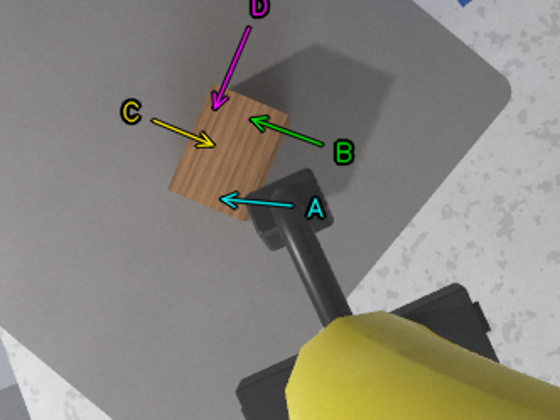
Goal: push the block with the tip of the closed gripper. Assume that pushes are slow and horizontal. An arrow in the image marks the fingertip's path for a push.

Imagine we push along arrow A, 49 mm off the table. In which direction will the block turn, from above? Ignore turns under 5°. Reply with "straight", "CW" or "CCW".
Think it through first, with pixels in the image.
The push goes from (292, 205) to (222, 199).
In the image, it goes mostly left.
The center of mass is at (231, 154).
The push's line passes below the center of mass.
Pushing left, below the center of mass, turns it clockwise.
Answer: CW
